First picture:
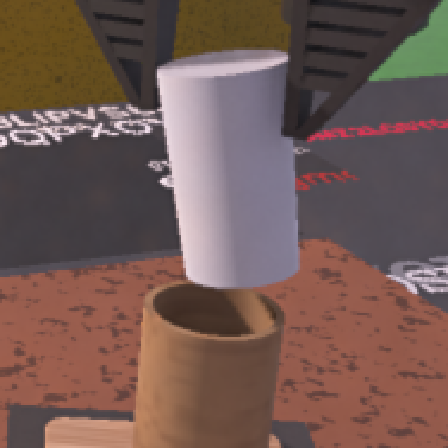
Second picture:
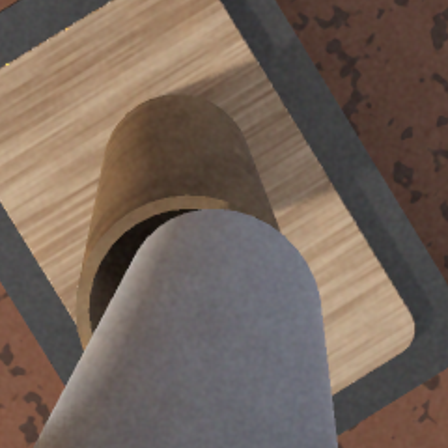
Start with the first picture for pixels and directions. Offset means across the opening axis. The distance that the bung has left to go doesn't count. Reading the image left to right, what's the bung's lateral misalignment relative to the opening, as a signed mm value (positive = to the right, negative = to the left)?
+3.9 mm
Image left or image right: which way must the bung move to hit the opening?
Image left
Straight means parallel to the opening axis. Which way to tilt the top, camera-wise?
Toward the camera.
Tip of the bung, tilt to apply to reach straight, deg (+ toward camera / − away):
-3°
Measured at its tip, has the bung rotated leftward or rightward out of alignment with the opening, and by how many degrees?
Rightward, 11°
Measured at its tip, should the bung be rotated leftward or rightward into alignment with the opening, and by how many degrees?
Leftward, 11°
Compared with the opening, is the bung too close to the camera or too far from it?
Too far
